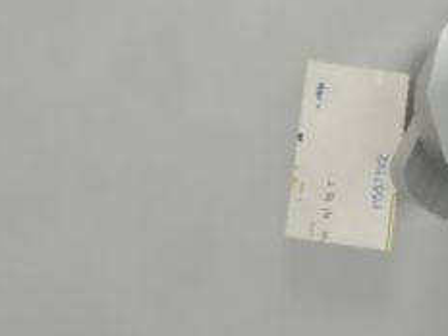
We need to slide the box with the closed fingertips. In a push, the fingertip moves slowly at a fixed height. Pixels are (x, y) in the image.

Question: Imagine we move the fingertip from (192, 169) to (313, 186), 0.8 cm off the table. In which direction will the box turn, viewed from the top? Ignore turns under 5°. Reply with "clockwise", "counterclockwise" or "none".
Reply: counterclockwise
